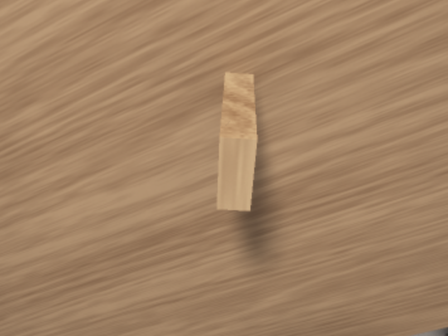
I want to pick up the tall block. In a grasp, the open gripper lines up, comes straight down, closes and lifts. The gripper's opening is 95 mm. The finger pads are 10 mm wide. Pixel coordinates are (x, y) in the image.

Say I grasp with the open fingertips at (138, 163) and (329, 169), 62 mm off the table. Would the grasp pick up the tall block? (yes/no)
yes
